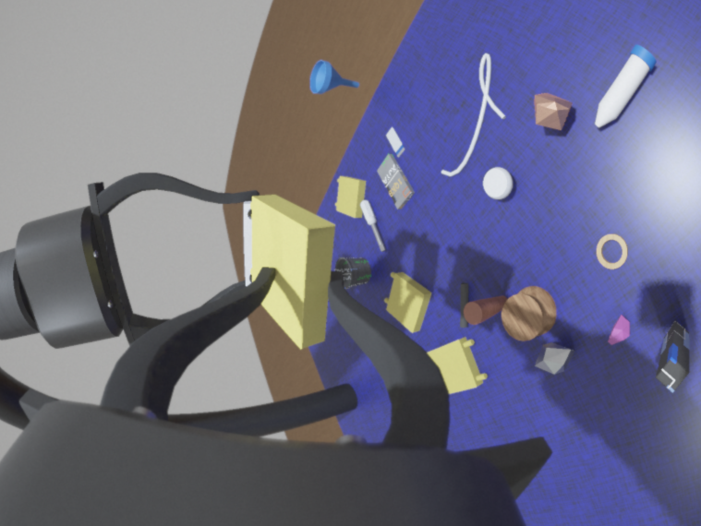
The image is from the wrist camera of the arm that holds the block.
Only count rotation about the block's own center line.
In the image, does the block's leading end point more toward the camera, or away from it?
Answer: Away
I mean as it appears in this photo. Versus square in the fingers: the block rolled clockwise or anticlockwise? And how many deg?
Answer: 2° clockwise
